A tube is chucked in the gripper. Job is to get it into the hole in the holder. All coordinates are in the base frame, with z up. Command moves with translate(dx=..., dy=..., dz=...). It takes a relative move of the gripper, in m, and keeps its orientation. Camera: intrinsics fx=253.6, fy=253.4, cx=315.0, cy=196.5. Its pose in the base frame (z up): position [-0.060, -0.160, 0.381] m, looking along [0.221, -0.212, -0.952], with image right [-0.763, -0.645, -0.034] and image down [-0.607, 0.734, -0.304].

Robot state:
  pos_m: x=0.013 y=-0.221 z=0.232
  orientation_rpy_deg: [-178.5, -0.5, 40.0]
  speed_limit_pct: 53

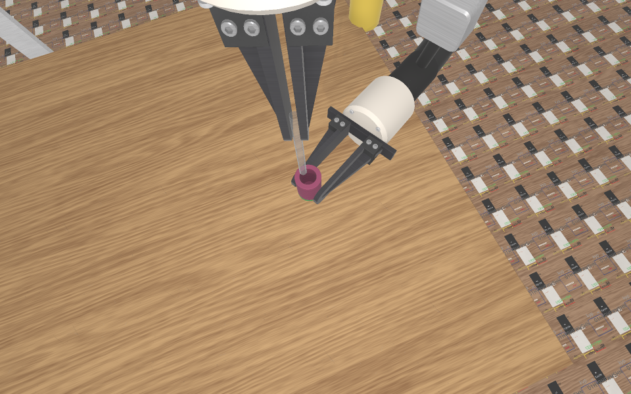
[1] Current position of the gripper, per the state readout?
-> x=0.013 y=-0.221 z=0.232
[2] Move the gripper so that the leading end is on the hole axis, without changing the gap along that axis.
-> translate(dx=-0.004, dy=-0.002, dz=0.000)
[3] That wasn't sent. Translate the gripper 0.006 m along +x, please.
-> translate(dx=0.006, dy=0.000, dz=0.000)
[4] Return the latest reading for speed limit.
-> 53%
